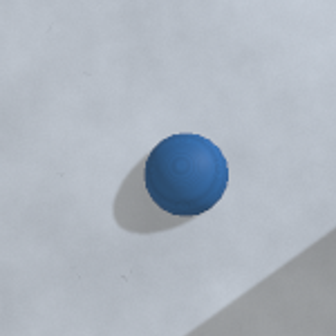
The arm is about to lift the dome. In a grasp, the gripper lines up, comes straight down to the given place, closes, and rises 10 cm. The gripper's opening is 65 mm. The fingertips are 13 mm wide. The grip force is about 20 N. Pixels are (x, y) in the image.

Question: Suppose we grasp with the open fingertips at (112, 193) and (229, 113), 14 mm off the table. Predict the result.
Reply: It slips out of the fingers as they lift.
